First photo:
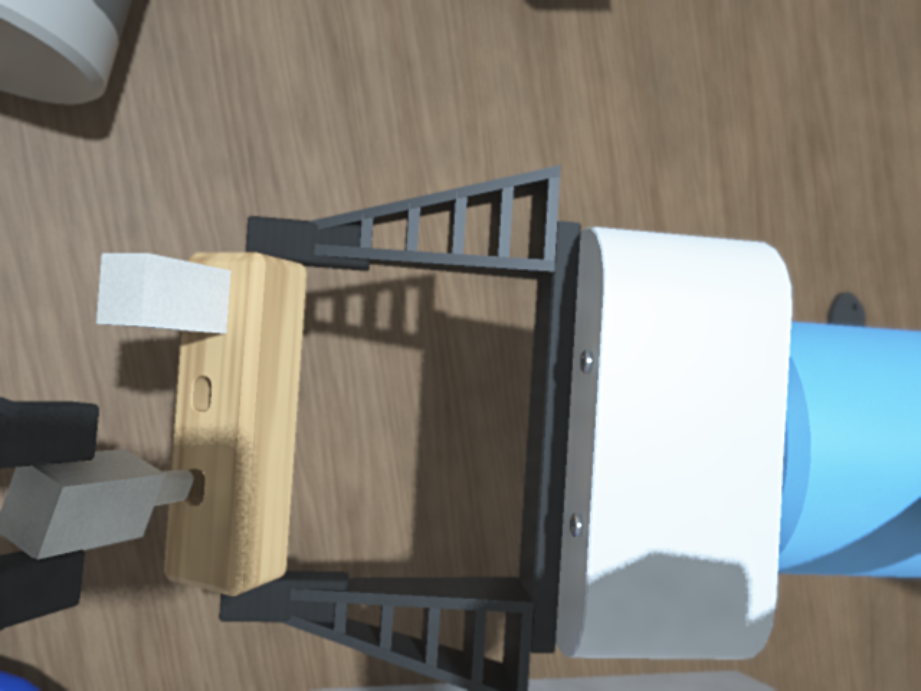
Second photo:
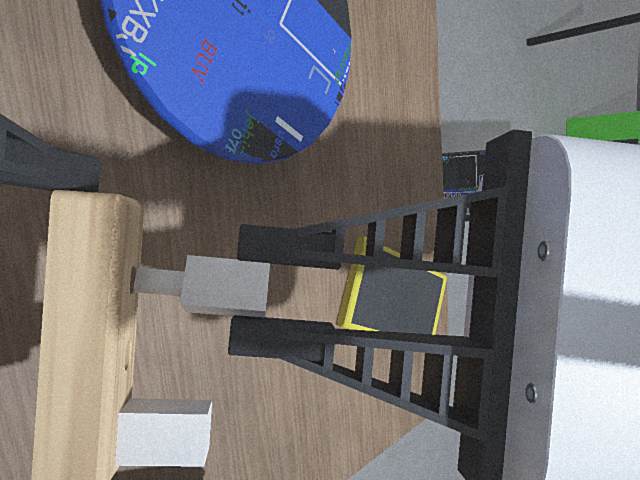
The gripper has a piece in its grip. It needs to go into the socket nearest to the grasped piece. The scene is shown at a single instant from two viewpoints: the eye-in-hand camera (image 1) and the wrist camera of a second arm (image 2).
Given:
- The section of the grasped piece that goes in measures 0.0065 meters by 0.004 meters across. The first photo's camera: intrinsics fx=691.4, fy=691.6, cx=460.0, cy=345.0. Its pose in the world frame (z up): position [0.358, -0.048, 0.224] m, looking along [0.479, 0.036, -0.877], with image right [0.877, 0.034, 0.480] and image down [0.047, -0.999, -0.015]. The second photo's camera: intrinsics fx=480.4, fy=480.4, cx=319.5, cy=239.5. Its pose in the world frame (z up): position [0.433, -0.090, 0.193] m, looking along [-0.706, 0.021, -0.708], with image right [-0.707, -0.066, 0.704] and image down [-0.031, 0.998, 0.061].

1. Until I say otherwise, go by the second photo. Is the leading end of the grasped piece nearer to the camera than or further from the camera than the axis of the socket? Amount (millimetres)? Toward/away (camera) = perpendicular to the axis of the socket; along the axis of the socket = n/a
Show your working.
The second photo: tip at (136, 280), socket at (133, 280)
The first photo: tip at (183, 484), socket at (194, 487)
Let g be the gap along the axis, d the offset away from the second photo's camera, and s the offset downward in the second photo
s ≈ 0.0 mm
In the second photo it looks 0.9 mm out along the axis: 0.97 g + 0.25 d = 0.9
In the first photo it looks 1.9 mm out along the axis: 0.7 g + 0.67 d - 0.26 s = 1.9
Solving: g = 0.3 mm, d = 2.6 mm
So: 2.6 mm further
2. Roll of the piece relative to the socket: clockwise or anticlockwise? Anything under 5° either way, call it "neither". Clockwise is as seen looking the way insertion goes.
Clockwise
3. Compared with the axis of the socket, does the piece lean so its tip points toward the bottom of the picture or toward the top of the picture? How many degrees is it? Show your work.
Tip at (136, 280)
30 mm back along its center line: (252, 289)
If it were straight, that would be at (252, 286)
The difference has a component of 3.8 px toward the bottom of the picture
At about 3.77 px/mm, that's 3.8 / 3.77 = 1.0 mm
Its rear end leans asin(1.0 / 30) = 2° that way, so its tip points toward the top of the picture
So: 2° up
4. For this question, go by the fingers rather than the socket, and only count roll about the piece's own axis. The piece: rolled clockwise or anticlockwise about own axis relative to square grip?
Clockwise
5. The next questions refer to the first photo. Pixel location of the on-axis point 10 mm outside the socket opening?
(155, 494)
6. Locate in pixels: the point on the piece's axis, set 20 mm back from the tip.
(101, 497)
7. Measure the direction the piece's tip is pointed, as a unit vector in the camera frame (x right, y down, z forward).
[0.36, 0.08, 0.93]
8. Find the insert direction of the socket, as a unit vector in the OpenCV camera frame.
[0.39, 0.05, 0.92]
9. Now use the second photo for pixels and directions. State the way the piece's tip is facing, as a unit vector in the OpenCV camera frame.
[-0.99, -0.09, -0.09]
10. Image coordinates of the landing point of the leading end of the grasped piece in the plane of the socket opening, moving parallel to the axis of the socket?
(135, 280)
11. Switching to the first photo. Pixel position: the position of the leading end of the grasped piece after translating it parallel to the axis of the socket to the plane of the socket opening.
(184, 484)
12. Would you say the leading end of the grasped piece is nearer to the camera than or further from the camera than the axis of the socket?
Further
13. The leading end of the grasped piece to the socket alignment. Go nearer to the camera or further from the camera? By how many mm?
2.4 mm nearer
